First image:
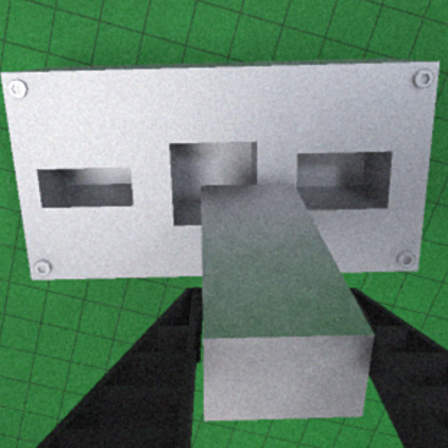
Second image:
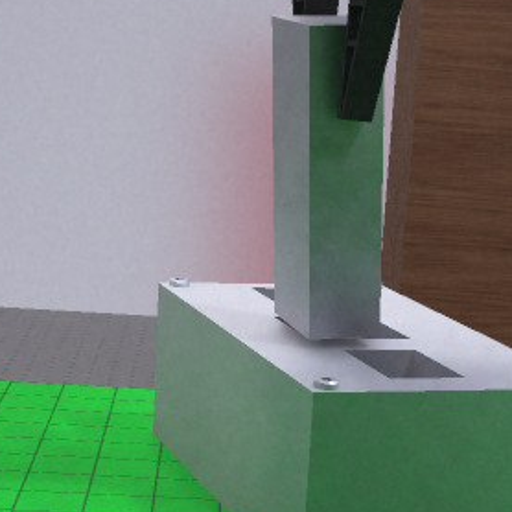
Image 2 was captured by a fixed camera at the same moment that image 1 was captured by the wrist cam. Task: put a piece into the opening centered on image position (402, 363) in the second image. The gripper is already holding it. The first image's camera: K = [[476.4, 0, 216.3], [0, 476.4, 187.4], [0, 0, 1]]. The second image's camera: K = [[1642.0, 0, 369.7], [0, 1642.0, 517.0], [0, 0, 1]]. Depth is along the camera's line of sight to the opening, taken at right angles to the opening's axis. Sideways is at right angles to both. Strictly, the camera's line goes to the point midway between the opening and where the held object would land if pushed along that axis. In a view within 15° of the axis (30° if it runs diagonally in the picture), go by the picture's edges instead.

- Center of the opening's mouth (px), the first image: [343, 181]
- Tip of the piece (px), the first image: [246, 211]
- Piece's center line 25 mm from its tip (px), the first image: [254, 242]
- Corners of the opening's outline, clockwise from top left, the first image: [297, 153], [392, 151], [387, 208], [295, 210]
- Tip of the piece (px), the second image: [325, 323]
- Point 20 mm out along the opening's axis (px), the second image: [408, 291]
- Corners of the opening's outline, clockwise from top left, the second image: [342, 350], [415, 349], [465, 377], [389, 378]
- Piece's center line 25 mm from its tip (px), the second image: [326, 238]
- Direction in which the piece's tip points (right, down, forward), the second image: [-0.01, 0.93, 0.36]
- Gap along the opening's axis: 3.8 mm
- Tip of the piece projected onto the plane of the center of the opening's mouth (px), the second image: [325, 336]
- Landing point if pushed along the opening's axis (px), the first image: [246, 208]
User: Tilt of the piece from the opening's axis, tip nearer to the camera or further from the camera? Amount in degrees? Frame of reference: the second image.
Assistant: Further, 3.5°
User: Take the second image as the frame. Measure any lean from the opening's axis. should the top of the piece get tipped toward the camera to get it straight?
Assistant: no
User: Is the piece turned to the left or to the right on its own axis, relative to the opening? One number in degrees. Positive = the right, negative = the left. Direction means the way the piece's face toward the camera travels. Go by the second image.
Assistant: -1.4
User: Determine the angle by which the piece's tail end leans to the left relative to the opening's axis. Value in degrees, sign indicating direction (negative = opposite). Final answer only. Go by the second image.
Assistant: 3.5
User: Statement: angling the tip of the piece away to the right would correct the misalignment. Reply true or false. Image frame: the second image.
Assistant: false
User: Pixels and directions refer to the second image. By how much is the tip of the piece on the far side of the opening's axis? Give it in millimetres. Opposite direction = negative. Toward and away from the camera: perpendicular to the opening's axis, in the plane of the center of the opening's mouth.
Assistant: 30.0
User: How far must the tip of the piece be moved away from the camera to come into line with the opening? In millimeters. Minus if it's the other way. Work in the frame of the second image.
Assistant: -30.0
